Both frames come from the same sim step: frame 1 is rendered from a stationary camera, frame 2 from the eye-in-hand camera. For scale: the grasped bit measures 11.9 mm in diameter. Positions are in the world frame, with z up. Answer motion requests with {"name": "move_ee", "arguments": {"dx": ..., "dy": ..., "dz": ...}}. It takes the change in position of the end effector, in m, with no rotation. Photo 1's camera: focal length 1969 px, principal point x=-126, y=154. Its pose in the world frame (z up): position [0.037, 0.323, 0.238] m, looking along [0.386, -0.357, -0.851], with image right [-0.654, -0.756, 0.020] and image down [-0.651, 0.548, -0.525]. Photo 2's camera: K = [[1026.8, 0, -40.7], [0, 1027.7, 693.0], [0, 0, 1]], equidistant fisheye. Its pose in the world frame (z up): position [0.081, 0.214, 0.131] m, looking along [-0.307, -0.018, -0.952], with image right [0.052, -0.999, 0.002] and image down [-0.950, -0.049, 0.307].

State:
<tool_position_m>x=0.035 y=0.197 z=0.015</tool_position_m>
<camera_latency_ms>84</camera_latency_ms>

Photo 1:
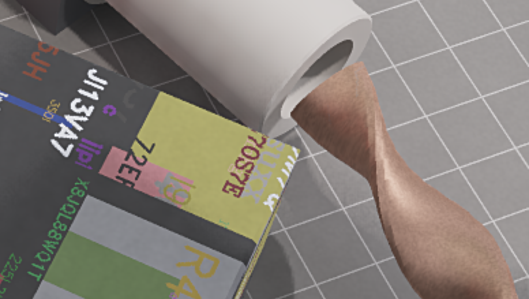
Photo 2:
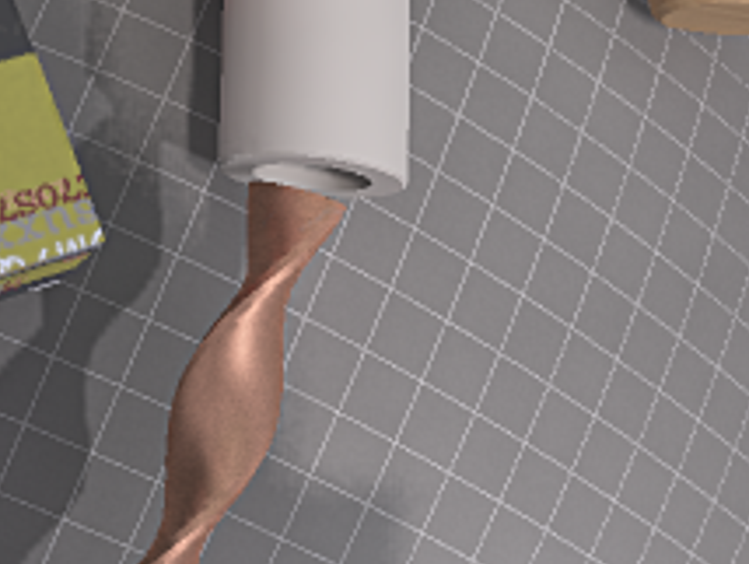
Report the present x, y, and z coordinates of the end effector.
x=0.035 y=0.197 z=0.015
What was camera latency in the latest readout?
84 ms
